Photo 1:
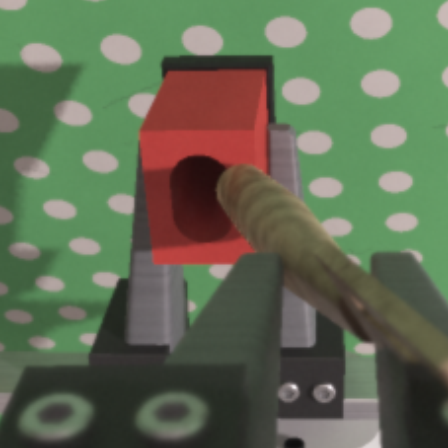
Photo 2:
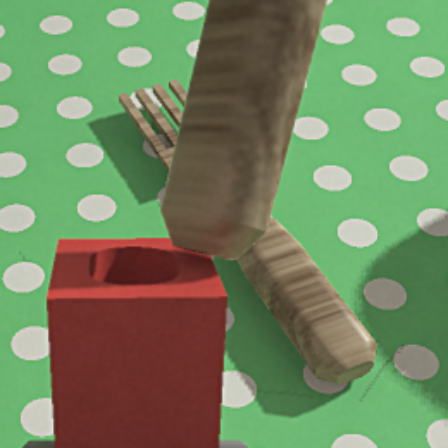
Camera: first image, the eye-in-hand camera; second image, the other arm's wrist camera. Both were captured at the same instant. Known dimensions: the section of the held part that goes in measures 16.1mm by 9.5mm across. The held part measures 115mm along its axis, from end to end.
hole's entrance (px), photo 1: (202,199)
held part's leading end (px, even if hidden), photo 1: (249,202)
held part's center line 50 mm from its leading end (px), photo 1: (310,260)
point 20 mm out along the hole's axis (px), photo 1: (188,249)
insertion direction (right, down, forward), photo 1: [-0.01, -0.48, 0.87]
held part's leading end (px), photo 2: (203,253)
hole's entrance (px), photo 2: (133,264)
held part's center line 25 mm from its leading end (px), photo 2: (255,43)
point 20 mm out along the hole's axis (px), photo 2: (133,92)
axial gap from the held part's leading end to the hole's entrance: 1.3 mm
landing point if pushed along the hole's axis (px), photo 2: (203,263)
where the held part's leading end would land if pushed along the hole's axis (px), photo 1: (250,198)
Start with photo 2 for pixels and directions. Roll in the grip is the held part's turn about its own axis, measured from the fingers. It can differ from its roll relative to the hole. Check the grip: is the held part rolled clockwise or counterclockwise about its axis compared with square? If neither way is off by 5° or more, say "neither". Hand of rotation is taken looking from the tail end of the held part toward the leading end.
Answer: counterclockwise
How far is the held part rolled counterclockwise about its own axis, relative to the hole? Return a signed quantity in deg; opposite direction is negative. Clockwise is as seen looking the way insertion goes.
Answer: 30.3
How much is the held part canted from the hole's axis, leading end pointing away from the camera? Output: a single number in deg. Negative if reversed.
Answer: -16.1
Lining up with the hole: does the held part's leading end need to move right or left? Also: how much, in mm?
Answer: left, 8.9 mm
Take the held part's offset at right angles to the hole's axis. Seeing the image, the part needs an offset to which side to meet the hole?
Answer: The left
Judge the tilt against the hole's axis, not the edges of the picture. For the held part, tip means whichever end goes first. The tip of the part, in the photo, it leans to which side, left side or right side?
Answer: left
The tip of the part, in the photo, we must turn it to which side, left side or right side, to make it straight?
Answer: right
